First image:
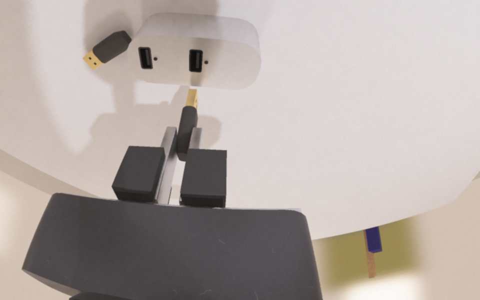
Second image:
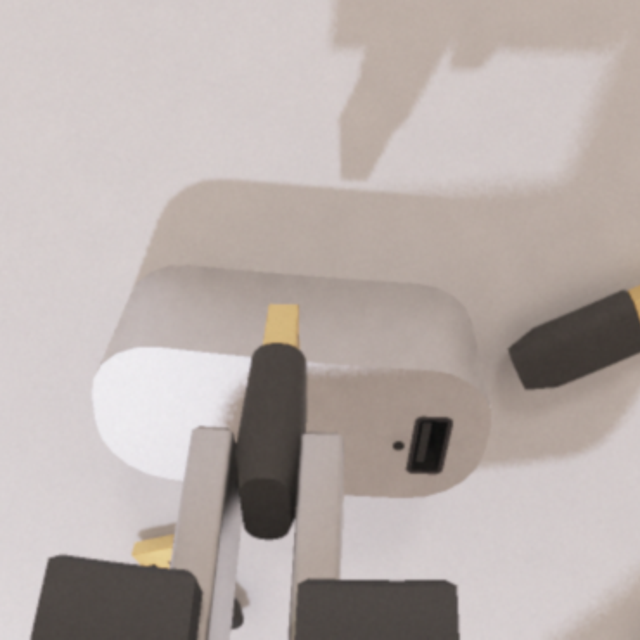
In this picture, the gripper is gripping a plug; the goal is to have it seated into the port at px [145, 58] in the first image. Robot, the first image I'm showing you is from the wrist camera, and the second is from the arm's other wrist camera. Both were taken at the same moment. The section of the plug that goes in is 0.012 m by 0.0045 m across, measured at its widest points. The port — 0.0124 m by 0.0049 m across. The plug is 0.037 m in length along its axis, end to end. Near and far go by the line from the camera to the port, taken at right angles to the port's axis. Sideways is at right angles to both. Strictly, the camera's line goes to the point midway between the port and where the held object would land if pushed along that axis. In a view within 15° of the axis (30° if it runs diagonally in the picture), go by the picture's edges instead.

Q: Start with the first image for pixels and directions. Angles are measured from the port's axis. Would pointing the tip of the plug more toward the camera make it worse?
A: Yes

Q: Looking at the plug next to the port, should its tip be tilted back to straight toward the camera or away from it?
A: Its tip should be tilted back away from the camera.

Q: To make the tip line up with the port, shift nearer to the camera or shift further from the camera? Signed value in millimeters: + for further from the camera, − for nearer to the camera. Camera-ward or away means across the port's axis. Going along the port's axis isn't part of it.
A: -14.5

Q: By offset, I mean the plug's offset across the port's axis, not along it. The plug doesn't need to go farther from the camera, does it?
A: No, it doesn't.

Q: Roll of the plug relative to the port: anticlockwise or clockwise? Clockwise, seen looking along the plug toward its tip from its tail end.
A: Anticlockwise

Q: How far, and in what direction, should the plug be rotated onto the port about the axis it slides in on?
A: 4 degrees clockwise

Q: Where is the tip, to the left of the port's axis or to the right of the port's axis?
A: Right
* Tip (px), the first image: (193, 95)
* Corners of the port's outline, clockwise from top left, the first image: (139, 48), (148, 48), (151, 68), (142, 67)
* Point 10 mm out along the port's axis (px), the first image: (139, 70)
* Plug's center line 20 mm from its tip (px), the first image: (188, 126)
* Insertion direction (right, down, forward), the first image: [0.01, -0.85, 0.52]
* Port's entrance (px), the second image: (429, 446)
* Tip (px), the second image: (284, 337)
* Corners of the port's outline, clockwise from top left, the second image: (419, 419), (448, 421), (437, 471), (410, 470)
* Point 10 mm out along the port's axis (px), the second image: (433, 488)
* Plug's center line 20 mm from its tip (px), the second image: (275, 417)
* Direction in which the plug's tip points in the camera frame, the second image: [-0.01, -0.28, 0.96]
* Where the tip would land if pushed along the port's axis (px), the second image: (285, 331)
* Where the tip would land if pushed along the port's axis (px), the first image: (194, 93)

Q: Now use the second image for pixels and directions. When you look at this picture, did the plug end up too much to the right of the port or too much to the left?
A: left

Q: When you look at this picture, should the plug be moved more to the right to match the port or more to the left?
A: right
